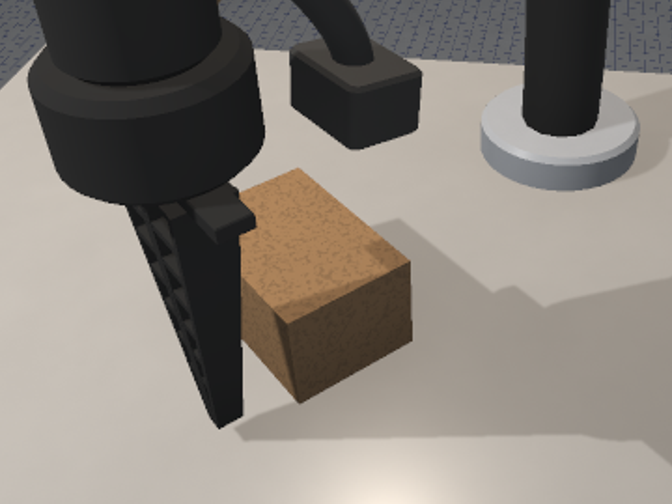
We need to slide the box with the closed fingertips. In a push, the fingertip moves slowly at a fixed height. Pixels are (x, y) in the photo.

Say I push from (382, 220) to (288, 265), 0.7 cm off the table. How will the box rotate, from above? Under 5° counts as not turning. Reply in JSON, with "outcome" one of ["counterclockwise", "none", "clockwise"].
{"outcome": "counterclockwise"}
